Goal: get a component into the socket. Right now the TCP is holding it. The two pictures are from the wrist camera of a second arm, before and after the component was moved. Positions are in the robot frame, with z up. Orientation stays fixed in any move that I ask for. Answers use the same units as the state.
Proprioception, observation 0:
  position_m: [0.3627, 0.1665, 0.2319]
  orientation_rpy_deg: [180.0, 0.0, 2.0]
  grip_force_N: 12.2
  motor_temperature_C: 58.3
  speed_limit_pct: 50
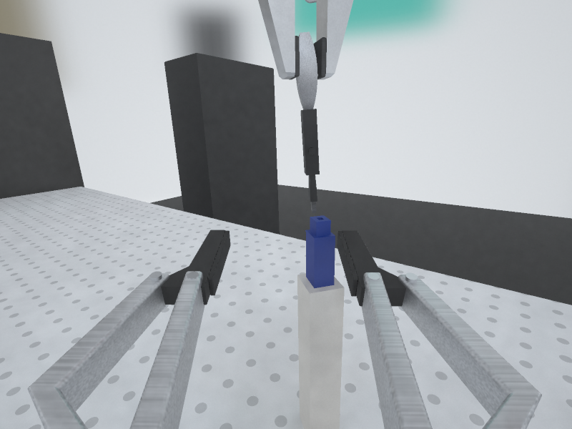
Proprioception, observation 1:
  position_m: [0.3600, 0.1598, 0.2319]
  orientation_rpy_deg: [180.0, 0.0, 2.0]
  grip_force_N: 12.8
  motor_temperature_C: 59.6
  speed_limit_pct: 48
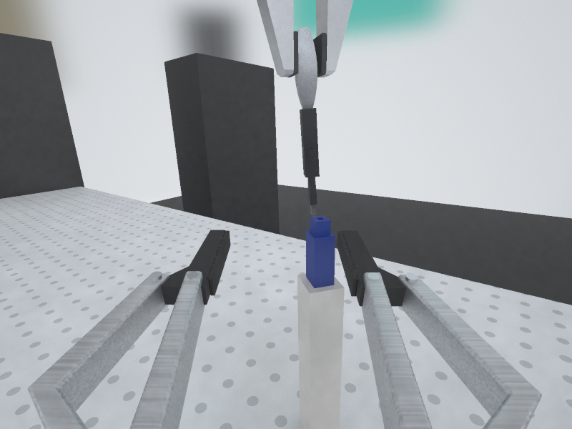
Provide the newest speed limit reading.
48%

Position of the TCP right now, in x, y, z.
[0.3600, 0.1598, 0.2319]

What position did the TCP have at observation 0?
[0.3627, 0.1665, 0.2319]
